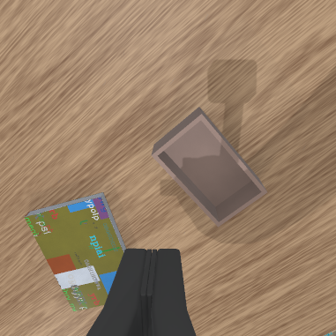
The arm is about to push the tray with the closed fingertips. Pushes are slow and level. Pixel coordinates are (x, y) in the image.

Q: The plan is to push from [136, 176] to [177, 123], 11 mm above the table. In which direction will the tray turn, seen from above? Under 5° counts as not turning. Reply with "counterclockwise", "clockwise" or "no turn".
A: clockwise
